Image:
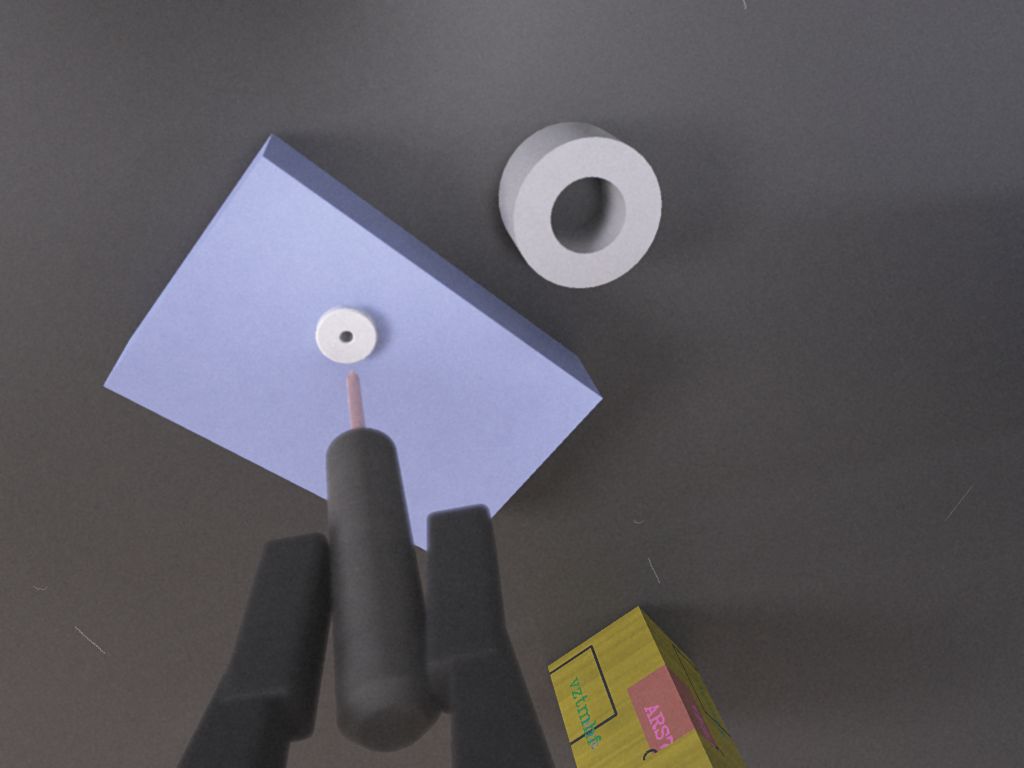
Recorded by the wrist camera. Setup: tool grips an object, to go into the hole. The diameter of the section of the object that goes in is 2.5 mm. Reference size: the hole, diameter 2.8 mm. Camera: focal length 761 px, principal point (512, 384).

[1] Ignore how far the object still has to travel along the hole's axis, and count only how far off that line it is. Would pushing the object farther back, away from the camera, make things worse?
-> No
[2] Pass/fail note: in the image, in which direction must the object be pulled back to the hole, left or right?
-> Left
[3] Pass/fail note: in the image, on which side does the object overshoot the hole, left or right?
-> Right
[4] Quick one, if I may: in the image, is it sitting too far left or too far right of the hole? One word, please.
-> right
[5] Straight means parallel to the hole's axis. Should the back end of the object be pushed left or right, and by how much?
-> Left, 2°
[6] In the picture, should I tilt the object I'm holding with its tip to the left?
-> No
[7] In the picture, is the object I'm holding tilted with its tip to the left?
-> Yes
